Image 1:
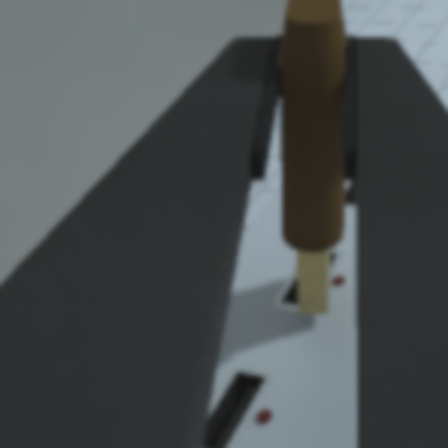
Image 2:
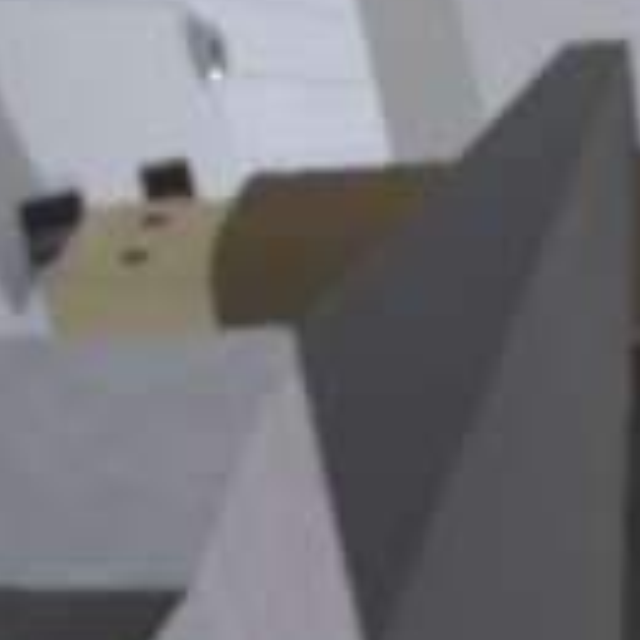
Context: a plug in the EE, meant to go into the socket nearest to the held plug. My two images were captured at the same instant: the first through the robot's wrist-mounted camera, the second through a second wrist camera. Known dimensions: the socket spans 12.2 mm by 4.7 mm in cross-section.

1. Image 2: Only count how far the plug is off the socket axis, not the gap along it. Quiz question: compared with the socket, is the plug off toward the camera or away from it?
Toward it
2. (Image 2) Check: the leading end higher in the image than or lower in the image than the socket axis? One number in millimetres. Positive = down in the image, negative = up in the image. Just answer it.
3.1
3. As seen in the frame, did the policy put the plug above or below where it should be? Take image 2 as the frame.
Below
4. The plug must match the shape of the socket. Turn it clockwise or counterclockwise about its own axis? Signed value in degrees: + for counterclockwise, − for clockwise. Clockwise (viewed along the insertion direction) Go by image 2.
-21.3
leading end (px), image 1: (314, 285)
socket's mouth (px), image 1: (309, 277)
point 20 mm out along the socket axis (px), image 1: (290, 165)
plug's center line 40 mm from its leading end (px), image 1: (313, 47)
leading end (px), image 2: (73, 271)
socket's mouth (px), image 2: (56, 227)
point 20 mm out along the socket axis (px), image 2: (321, 170)
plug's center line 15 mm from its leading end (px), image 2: (283, 263)
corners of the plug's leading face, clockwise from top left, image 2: (91, 202), (104, 259), (54, 344), (38, 283)
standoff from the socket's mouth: 2.1 mm
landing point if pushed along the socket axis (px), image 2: (45, 276)
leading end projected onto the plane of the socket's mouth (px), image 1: (316, 297)
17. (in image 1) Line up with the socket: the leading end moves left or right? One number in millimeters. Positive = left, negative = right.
0.5
